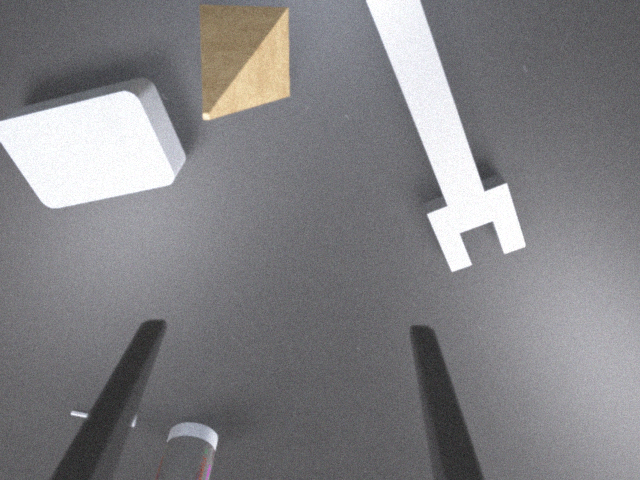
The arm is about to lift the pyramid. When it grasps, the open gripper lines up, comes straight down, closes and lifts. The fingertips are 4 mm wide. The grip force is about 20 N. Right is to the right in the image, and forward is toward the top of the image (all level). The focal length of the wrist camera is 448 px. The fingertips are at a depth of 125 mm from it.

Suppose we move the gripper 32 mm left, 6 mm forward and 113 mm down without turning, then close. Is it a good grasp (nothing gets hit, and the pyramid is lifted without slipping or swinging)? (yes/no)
no

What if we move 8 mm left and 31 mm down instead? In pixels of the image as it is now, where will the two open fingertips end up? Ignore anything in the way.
(171, 256) and (374, 260)

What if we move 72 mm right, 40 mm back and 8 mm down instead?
(404, 392) and (603, 396)
